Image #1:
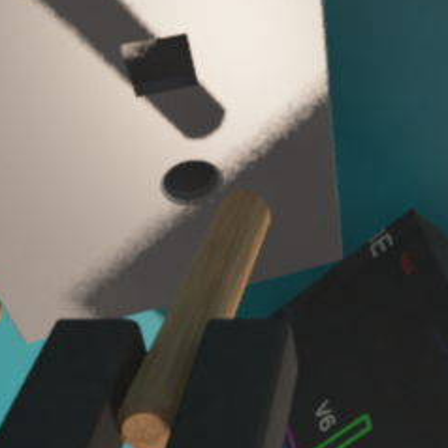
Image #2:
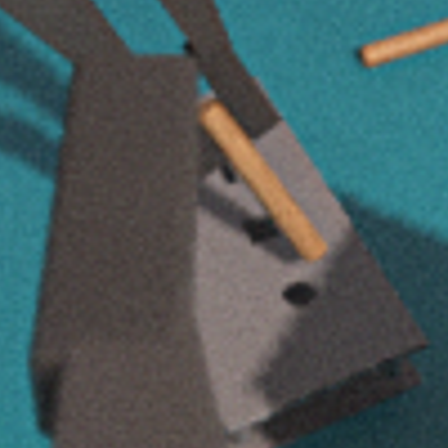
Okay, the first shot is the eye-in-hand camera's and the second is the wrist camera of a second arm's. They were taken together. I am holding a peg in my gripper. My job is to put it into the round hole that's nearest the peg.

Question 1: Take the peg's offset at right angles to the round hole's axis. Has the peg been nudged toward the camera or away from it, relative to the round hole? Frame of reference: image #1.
Toward it

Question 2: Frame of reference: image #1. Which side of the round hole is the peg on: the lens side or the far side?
the lens side

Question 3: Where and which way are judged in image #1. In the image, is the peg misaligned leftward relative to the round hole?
No

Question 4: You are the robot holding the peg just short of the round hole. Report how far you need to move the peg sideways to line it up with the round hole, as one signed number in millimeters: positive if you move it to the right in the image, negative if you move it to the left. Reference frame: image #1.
-5 mm

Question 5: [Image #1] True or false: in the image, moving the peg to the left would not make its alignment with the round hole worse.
True

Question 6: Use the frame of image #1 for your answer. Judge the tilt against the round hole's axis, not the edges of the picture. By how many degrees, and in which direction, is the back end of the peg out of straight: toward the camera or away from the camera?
27°, toward the camera

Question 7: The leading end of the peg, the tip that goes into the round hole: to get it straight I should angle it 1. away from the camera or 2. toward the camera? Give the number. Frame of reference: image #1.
2

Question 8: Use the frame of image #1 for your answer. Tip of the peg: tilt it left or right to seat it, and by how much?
Left by 19°

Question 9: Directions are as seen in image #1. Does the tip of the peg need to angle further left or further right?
Further left
